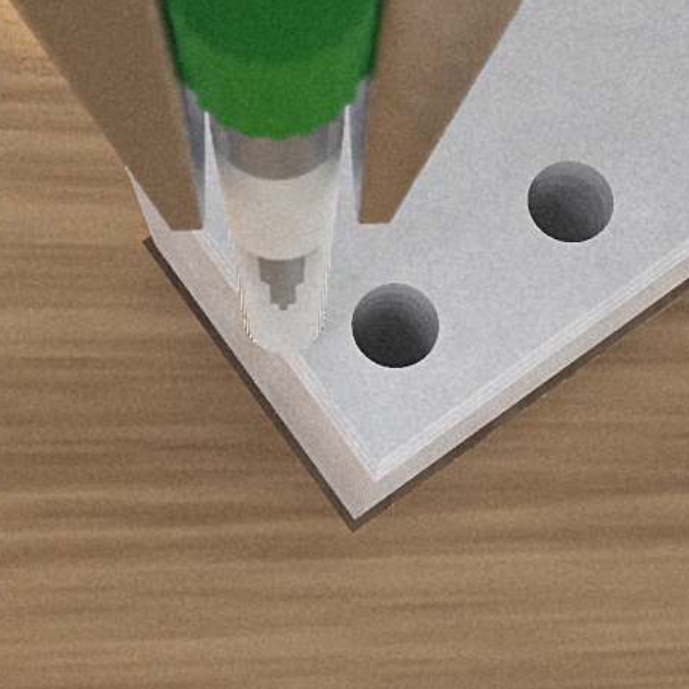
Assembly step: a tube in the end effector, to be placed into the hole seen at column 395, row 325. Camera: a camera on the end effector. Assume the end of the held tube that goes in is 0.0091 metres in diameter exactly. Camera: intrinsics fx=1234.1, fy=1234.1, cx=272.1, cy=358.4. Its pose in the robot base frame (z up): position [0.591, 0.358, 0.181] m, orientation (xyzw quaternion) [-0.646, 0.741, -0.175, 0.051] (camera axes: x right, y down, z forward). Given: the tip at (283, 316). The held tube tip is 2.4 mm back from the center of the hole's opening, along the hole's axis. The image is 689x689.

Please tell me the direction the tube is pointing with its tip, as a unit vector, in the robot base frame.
[0.09, -0.18, -0.98]

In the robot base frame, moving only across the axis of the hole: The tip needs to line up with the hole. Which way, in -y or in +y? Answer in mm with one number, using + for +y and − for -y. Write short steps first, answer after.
Move right ≈ 12.5 mm, along [-0.16, -0.97, 0.17]
Move down in the image ≈ 0.5 mm, along [-0.98, 0.14, -0.12]
y: 12.5 × -0.97 + 0.5 × 0.14 = -12.1 mm
=> -12.1

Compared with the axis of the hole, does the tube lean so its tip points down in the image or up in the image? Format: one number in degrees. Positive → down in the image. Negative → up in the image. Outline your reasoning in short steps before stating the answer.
Tip at (283, 316)
50 mm back along its center line: (277, 144)
If it were straight, that would be at (276, 145)
The difference has a component of 1.2 px up in the image
At about 13.16 px/mm, that's 1.2 / 13.16 = 0.1 mm
Its rear end leans asin(0.1 / 50) = 0° that way
=> 0

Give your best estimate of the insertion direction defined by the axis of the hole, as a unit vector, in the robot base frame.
[0.09, -0.19, -0.98]

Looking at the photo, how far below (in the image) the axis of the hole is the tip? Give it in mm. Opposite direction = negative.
-0.5

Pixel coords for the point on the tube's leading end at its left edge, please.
(247, 316)

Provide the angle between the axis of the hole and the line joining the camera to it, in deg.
14

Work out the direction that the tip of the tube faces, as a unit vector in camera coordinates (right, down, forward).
[0.02, 0.21, 0.98]

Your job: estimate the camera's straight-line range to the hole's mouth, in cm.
14.0 cm

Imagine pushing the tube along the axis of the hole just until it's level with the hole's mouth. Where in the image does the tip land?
(284, 321)

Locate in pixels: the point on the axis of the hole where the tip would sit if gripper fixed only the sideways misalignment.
(397, 320)
